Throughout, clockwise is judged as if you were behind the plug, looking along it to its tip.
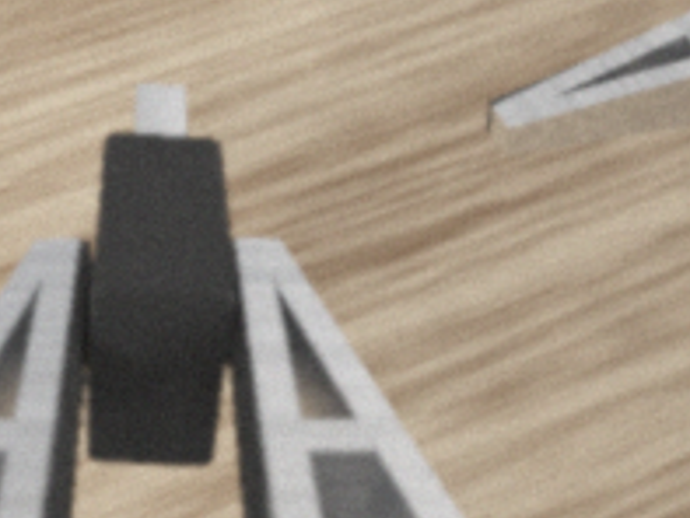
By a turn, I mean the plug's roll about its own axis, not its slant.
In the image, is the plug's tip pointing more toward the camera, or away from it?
Away
